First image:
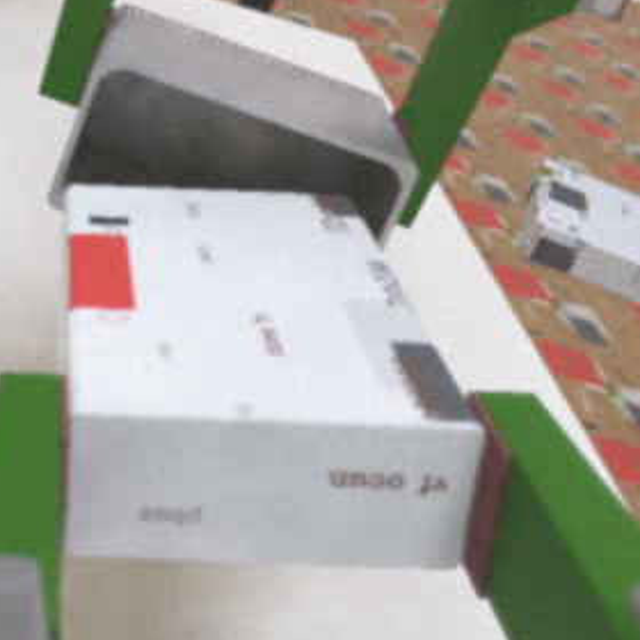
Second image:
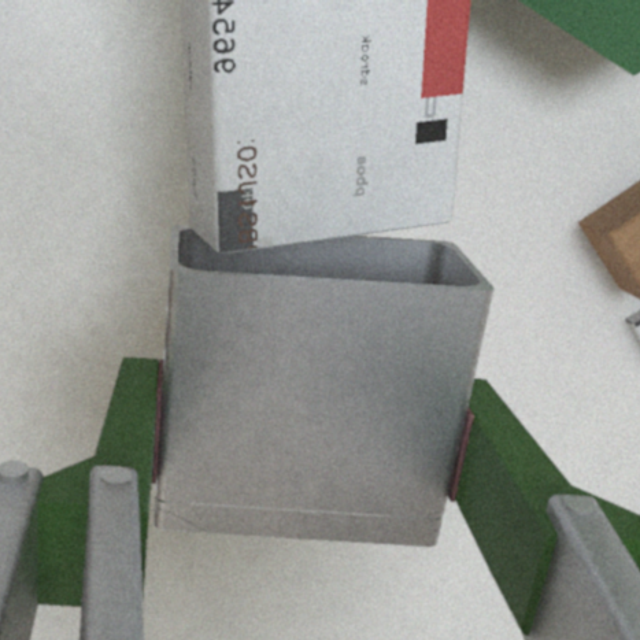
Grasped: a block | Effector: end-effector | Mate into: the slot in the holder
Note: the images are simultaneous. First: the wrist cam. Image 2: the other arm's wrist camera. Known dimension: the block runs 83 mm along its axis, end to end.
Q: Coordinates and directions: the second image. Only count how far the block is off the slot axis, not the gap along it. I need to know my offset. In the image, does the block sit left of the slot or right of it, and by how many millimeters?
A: Left of it, 1.3 mm
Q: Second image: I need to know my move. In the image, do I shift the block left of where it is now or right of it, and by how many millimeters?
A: Right of it, 1.3 mm
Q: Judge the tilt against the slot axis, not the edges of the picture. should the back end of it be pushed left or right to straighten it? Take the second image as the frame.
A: right
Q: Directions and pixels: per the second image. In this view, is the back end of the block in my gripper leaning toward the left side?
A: Yes
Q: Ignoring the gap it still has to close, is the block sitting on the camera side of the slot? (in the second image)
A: No
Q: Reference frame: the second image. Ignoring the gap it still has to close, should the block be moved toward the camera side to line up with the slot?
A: Yes
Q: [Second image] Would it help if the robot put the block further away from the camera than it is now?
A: No
